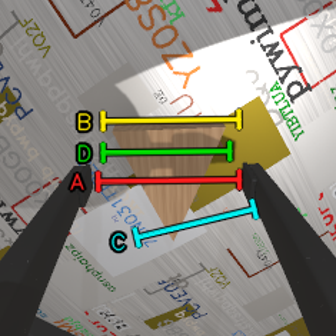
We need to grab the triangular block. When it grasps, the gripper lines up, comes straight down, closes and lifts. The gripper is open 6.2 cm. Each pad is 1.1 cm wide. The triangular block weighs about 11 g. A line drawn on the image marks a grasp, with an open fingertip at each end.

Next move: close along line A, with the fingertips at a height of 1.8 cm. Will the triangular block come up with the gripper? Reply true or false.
false
